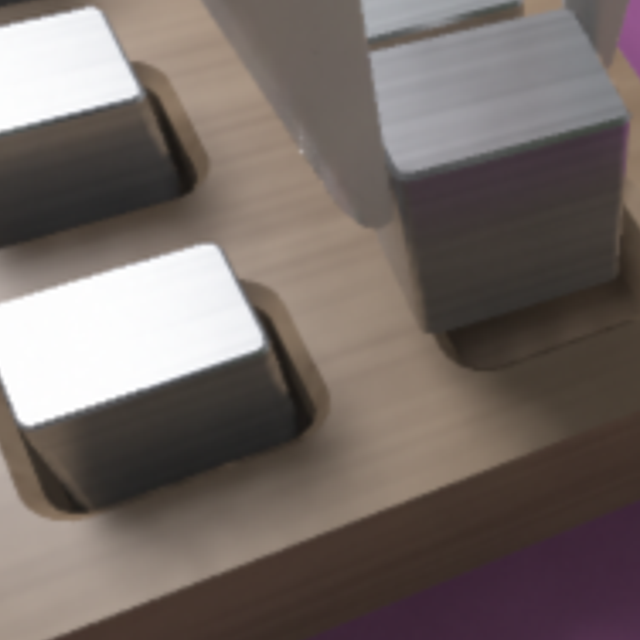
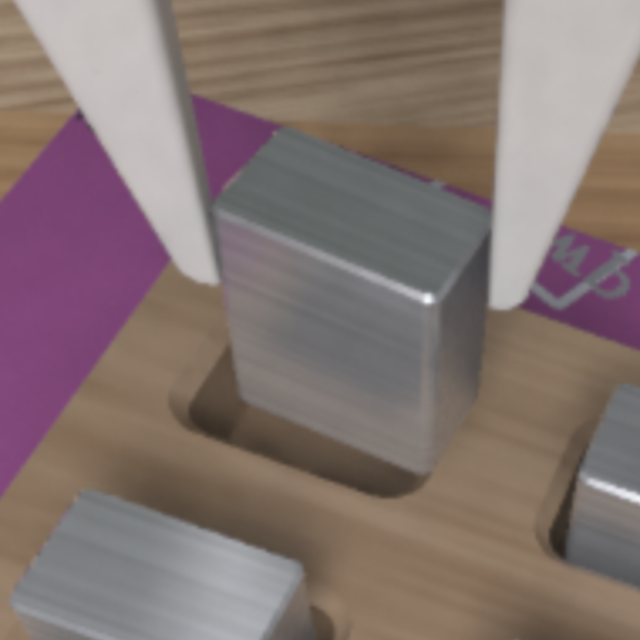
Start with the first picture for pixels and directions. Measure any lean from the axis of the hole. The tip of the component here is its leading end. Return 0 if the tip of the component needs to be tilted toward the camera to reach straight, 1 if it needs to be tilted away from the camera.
0
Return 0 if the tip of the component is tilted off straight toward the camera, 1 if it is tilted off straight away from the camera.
1
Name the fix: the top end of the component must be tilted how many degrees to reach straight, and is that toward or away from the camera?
4 degrees away from the camera
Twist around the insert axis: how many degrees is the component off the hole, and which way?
3°, clockwise
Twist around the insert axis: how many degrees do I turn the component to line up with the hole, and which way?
3°, counterclockwise
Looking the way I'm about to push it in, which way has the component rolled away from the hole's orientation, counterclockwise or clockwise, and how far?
Clockwise, 3°.
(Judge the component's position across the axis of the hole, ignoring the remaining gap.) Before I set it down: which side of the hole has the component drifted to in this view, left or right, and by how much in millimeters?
Left, 6 millimeters
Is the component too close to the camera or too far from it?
Too close
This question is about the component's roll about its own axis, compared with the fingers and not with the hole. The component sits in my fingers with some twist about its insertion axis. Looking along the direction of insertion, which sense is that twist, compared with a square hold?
Clockwise
